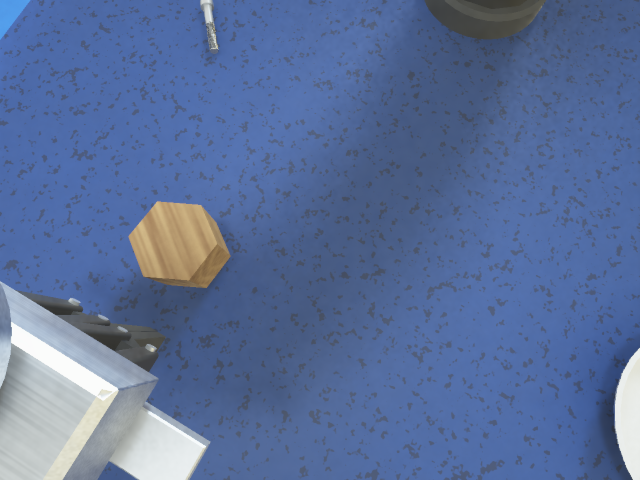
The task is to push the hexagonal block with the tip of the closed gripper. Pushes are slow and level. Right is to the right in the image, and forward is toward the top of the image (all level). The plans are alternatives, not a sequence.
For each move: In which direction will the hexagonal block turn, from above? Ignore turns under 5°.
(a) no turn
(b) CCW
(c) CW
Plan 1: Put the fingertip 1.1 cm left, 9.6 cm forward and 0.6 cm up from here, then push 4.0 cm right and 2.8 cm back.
c
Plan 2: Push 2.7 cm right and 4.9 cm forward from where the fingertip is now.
b
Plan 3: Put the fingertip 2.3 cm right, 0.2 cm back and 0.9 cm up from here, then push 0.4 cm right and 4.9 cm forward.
b
